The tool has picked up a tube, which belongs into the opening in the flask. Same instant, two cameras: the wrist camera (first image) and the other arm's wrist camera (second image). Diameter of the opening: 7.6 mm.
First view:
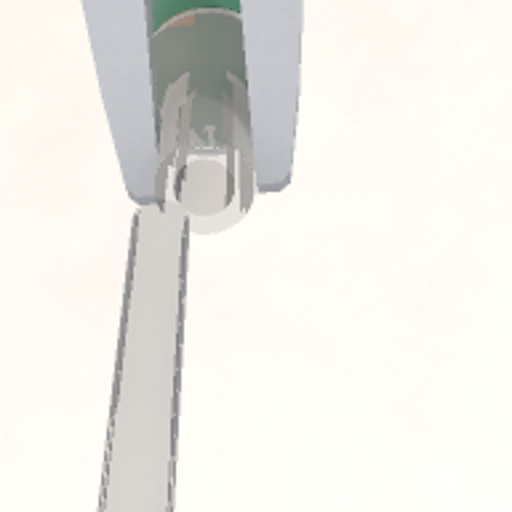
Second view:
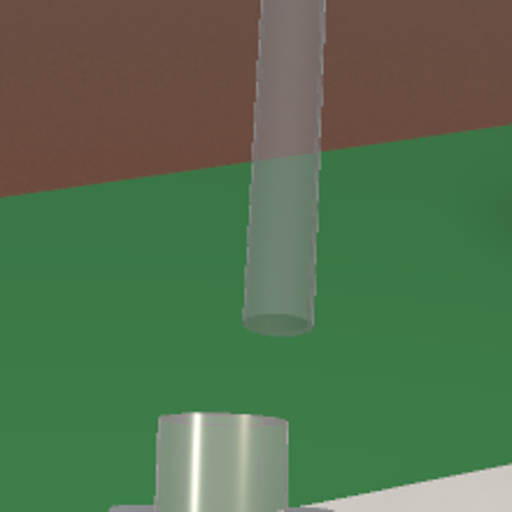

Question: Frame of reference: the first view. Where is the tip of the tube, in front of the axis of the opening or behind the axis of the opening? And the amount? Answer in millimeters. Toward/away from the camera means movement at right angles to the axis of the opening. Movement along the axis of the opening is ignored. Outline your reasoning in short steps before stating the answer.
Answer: The first view: tip at (160, 224), opening at (204, 187)
The second view: tip at (278, 325), opening at (223, 420)
Let g be the gap along the axis, d the offset away from the first view's camera, and s the offset to the right in the first view
s ≈ -5.0 mm
In the first view it looks 4.5 mm out along the axis: 0.36 g + 0.93 d + 0.04 s = 4.5
In the second view it looks 9.5 mm out along the axis: 0.99 g - 0.1 d - 0.03 s = 9.5
Solving: g = 9.6 mm, d = 1.3 mm
Answer: Behind, 1.3 mm

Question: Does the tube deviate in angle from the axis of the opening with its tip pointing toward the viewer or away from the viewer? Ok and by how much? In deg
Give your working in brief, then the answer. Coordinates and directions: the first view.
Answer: If it were straight, the tube would be seen about 23° from end-on
It's seen about 31° from end-on
Its tail end leans 31 - 23 = 8° away from the viewer, so its tip points toward the viewer
Answer: Toward, 8 degrees

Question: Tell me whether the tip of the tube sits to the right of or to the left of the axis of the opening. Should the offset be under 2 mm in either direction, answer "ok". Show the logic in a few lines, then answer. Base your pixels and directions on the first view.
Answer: Tip at (160, 224), opening at (204, 187)
Gap along the axis ≈ 9.5 mm
Pushed straight in, it lands at (164, 195)
Its miss has a component of 39.6 px to the left
Scale that way ≈ 8.0 px/mm
Offset = 39.6 / 8.0 = 5.0 mm
Answer: Left

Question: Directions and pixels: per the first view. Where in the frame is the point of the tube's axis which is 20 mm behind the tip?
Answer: (152, 320)

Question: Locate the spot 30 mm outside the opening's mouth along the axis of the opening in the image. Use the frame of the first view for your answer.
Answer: (199, 289)

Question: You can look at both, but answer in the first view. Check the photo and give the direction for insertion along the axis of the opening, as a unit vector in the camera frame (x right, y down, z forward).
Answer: [0.08, -0.47, 0.88]

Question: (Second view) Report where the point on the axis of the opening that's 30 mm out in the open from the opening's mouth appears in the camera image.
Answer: (231, 125)

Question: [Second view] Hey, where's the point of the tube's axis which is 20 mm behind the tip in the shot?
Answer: (286, 142)

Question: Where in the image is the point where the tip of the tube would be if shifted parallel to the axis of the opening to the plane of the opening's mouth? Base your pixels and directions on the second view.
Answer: (276, 421)
